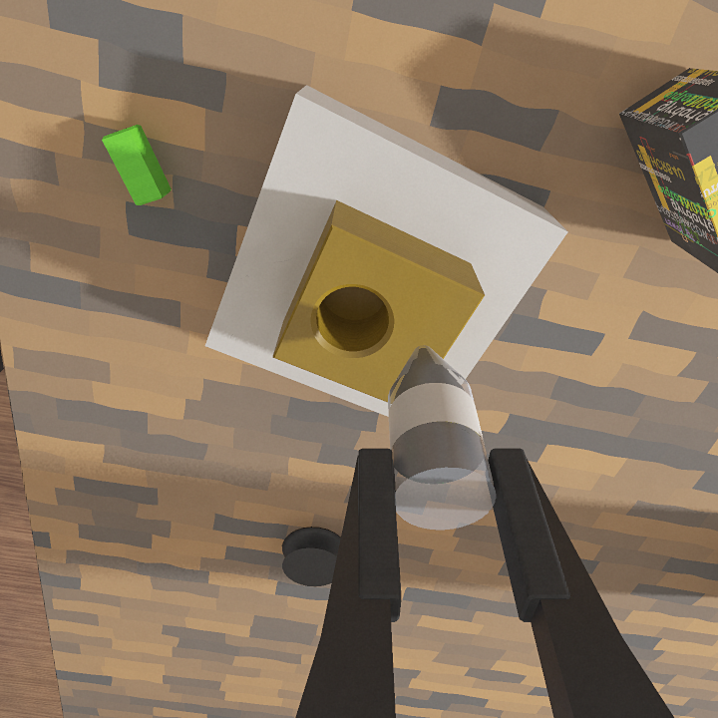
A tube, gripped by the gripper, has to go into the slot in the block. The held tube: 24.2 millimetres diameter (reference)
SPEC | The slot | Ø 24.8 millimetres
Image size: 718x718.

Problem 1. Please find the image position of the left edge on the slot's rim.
[316, 324]
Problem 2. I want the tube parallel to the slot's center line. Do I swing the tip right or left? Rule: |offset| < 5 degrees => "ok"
ok
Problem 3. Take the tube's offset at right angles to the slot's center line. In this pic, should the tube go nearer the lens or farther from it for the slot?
Nearer
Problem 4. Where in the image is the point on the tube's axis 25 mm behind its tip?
[430, 406]
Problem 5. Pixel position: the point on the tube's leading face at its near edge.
[422, 345]
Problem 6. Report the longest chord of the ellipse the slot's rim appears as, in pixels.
73
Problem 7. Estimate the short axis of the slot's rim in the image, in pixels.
64
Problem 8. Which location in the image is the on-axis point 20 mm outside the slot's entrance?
[350, 353]
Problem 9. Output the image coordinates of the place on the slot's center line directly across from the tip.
[351, 340]
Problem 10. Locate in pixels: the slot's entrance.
[352, 322]
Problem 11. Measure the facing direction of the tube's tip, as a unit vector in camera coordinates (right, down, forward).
[0.01, -0.63, 0.78]
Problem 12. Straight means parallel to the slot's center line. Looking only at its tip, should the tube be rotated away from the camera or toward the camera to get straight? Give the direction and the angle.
Away from the camera, 7°
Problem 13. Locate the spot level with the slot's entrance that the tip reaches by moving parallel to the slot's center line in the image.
[419, 334]
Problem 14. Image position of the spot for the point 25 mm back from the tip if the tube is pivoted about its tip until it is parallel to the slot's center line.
[430, 398]
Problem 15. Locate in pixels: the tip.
[422, 352]
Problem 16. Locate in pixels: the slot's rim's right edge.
[389, 320]
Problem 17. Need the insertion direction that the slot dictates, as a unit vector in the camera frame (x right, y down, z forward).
[0.02, -0.53, 0.85]
